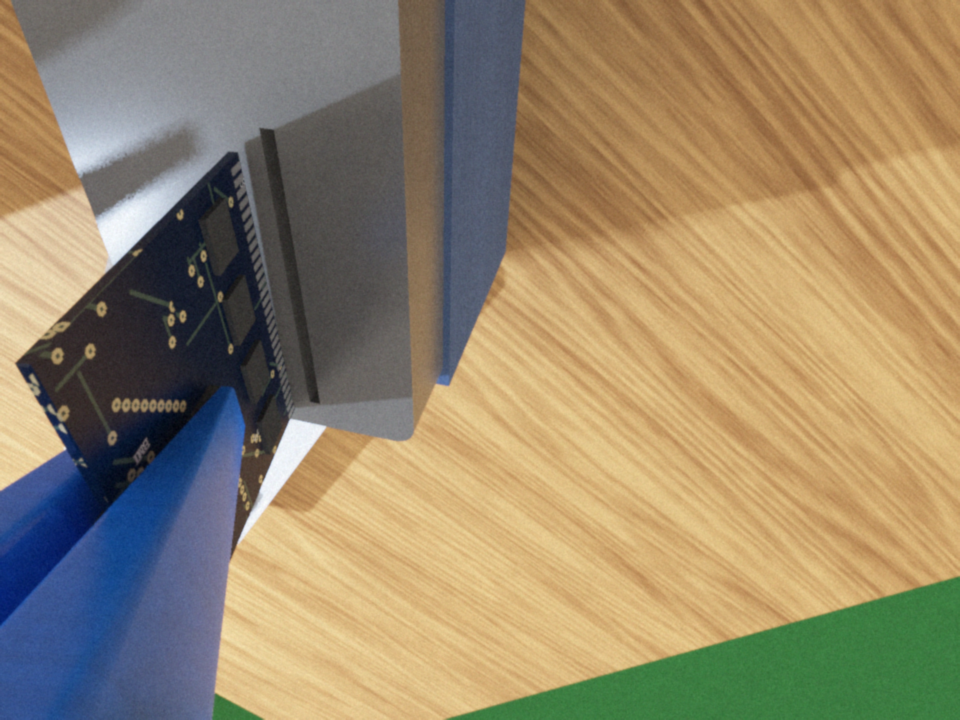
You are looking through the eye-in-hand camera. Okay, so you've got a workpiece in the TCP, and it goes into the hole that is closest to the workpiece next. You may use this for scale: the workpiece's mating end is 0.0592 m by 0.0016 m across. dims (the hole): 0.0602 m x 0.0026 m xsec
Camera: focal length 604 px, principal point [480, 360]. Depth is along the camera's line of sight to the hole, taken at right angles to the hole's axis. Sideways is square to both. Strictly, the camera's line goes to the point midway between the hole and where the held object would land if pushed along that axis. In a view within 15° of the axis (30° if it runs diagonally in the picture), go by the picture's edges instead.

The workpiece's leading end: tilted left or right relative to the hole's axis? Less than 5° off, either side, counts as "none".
left
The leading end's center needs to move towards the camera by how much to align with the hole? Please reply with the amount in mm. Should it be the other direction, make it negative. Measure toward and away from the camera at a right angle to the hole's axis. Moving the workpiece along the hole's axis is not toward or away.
6.5
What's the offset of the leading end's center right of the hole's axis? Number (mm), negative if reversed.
-2.2
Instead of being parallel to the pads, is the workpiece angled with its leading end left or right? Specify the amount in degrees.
0°
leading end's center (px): [267, 300]
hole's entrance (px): [294, 288]
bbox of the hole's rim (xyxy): [259, 127, 320, 404]
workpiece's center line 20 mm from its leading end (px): [228, 367]
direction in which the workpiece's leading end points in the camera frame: [0.06, -0.64, 0.76]
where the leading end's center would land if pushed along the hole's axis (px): [269, 298]
